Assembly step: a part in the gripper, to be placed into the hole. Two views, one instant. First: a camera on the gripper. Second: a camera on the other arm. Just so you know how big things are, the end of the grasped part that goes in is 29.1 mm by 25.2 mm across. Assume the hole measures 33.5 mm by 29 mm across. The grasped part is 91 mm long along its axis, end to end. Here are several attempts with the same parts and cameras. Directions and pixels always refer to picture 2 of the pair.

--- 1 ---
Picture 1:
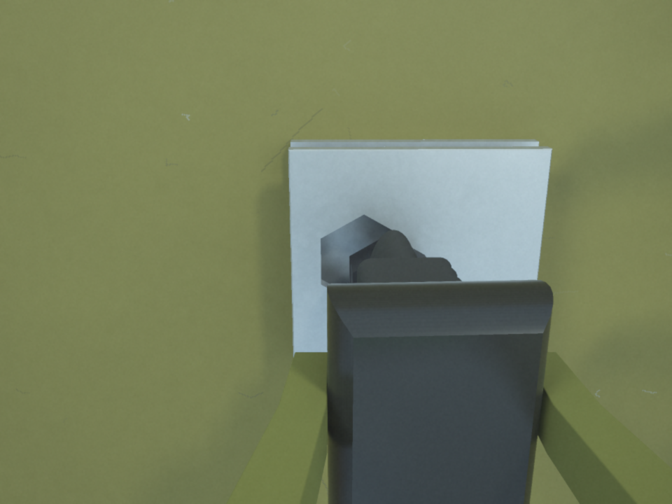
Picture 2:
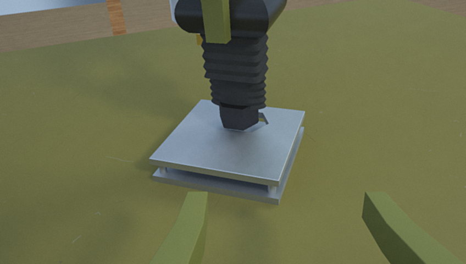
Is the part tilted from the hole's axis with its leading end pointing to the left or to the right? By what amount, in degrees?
0°

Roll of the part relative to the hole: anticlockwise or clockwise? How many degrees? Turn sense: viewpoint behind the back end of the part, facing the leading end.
0°
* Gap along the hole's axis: 4.1 mm

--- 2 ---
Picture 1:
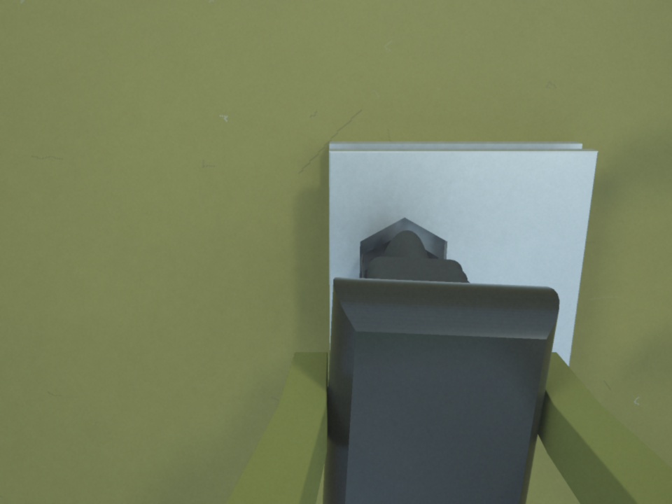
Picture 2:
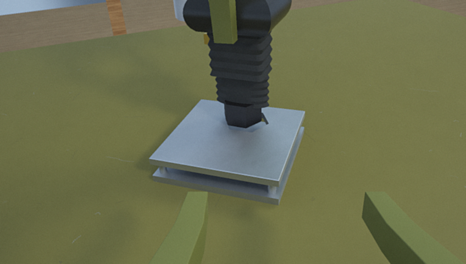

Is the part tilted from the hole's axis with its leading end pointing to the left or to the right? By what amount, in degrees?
1° left

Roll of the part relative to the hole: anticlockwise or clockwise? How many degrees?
3° clockwise
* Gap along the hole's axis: 0.3 mm

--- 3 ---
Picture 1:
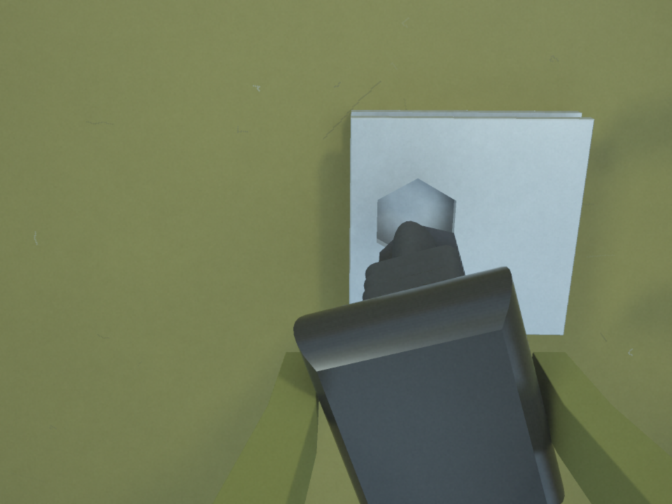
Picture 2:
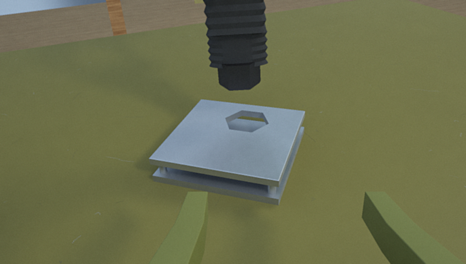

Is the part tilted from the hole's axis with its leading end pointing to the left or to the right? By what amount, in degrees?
1° right

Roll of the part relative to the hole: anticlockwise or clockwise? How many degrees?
18° anticlockwise
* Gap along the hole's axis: 29.1 mm

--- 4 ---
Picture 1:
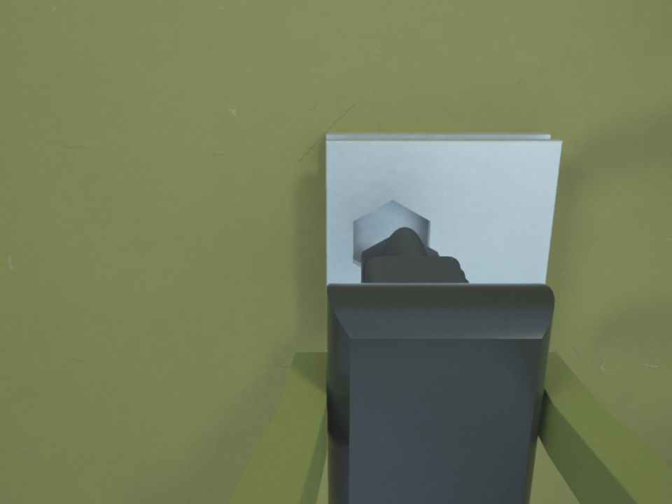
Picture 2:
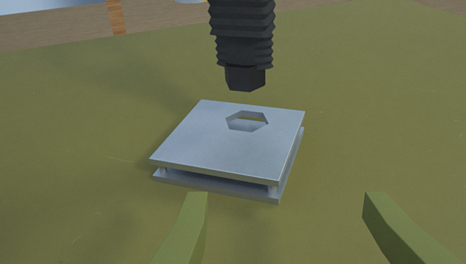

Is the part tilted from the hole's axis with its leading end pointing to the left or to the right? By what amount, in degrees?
0°

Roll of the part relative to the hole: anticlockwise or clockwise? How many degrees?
0°
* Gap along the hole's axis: 29.4 mm
